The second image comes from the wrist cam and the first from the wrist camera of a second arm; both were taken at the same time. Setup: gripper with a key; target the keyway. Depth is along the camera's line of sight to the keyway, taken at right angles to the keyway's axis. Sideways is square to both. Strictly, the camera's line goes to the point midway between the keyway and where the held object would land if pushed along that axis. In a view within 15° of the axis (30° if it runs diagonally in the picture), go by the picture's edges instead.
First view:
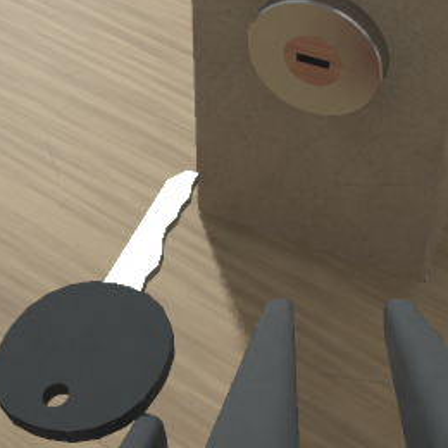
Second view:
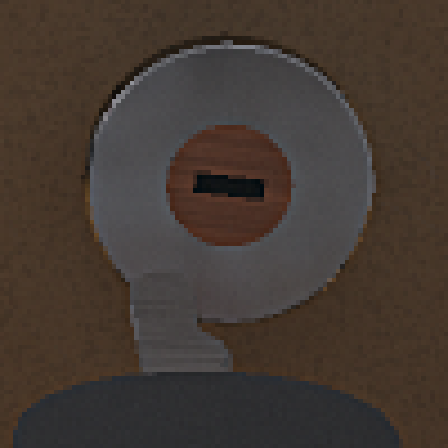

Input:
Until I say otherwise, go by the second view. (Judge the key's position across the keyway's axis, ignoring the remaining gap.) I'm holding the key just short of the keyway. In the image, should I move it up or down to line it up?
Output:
down

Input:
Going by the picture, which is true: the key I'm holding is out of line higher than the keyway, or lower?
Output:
higher

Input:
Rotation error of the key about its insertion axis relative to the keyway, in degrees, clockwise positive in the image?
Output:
-8

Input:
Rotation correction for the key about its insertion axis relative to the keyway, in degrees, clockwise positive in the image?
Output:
+8

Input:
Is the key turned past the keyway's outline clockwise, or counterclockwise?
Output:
counterclockwise

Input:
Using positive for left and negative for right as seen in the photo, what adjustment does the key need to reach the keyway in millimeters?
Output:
-8.3 mm
